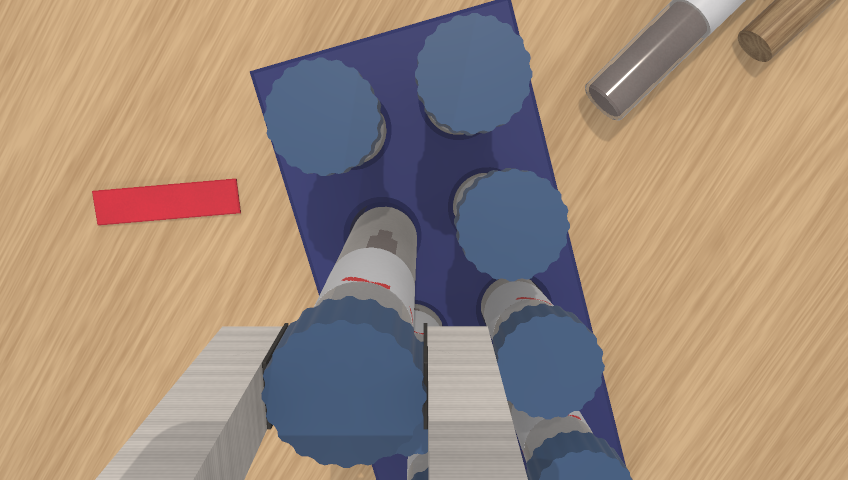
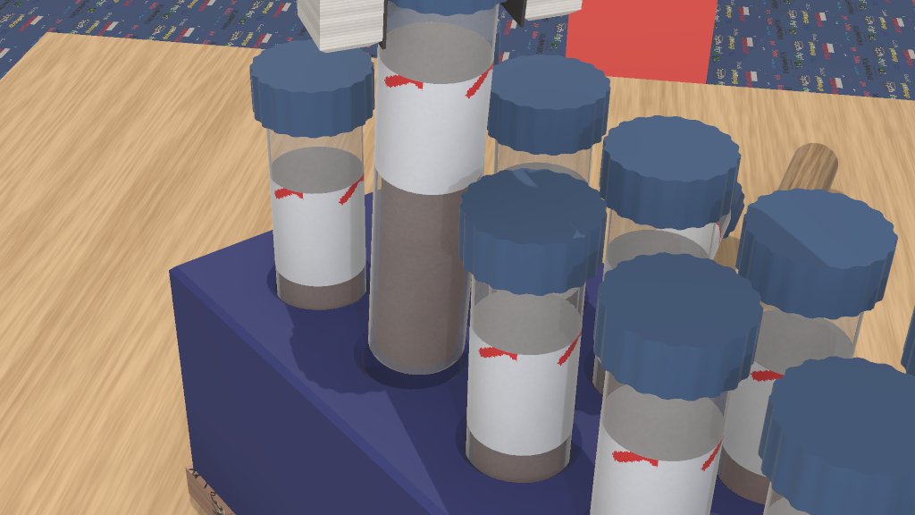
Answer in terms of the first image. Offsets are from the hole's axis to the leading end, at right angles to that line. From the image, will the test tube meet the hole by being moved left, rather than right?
Yes
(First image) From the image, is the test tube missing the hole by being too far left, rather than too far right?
No
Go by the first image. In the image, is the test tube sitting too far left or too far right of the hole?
Right
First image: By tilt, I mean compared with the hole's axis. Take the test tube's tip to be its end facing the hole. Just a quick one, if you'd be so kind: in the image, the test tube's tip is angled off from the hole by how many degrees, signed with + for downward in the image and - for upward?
-7.1°
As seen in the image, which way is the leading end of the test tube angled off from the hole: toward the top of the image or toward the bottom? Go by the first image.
top
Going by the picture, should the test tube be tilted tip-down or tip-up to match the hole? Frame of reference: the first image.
tip-down
